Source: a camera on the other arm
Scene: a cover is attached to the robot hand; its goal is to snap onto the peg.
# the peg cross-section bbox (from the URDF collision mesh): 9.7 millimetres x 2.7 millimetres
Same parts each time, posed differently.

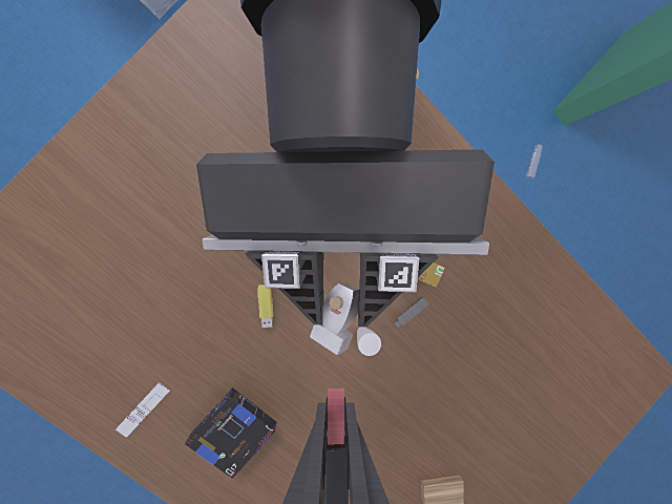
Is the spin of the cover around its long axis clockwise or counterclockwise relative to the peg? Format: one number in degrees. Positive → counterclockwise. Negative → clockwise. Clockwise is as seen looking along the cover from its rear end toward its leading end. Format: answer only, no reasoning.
-33
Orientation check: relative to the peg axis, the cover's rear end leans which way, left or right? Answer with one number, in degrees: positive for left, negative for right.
-19
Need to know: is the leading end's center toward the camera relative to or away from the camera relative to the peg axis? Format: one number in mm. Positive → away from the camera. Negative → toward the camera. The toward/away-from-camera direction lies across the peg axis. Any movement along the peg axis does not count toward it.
-0.1
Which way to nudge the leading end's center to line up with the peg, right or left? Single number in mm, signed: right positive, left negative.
4.4
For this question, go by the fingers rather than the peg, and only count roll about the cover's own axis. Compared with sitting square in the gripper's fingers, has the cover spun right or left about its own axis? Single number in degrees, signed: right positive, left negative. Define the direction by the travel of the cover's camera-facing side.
-26
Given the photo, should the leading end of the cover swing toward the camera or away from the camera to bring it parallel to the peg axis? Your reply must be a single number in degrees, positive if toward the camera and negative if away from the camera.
-2
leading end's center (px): (328, 343)

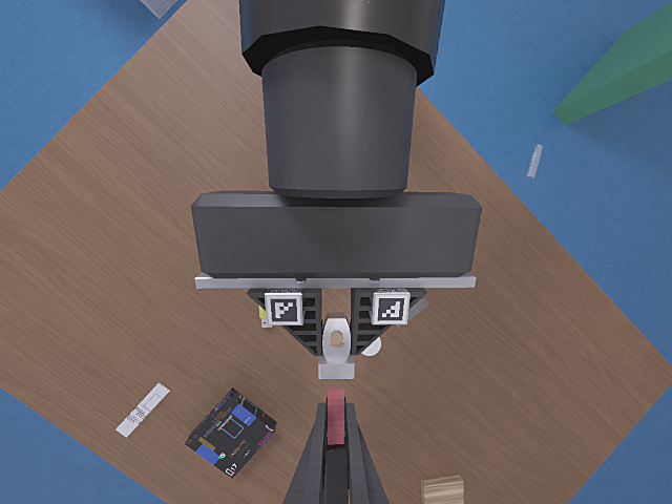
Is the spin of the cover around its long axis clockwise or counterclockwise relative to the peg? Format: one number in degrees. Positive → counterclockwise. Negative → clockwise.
0
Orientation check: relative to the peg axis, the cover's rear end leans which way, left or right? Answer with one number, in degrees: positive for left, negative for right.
0
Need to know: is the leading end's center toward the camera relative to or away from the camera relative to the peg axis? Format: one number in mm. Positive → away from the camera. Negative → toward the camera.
0.0
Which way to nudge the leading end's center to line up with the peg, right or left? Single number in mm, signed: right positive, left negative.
0.0
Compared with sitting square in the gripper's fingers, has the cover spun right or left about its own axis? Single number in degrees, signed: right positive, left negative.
0
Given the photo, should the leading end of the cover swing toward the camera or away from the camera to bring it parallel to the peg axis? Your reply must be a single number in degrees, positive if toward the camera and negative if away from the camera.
0
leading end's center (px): (336, 372)

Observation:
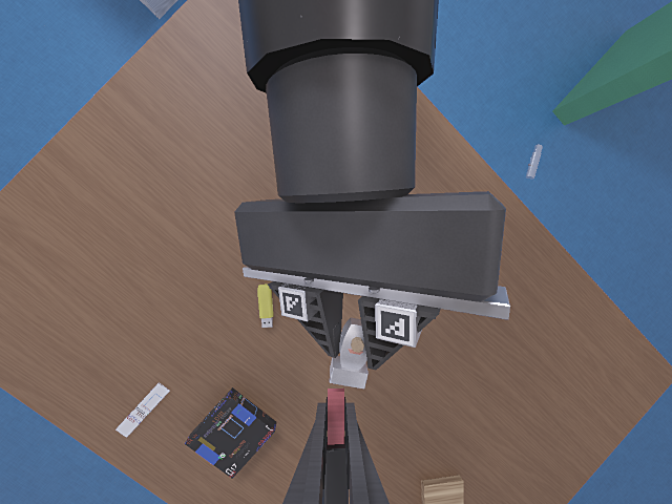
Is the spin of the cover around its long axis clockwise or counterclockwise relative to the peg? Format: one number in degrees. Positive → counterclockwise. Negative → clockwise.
-1
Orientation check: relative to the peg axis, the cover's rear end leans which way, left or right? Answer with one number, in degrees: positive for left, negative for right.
-11
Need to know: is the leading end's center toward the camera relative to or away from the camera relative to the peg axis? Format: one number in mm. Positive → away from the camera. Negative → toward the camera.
-2.5
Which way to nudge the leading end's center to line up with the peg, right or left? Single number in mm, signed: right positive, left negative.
-5.8
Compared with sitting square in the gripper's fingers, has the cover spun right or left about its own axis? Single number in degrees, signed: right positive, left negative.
30
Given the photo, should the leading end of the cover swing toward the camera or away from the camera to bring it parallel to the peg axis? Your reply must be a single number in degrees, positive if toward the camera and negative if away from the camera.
-1
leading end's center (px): (346, 378)
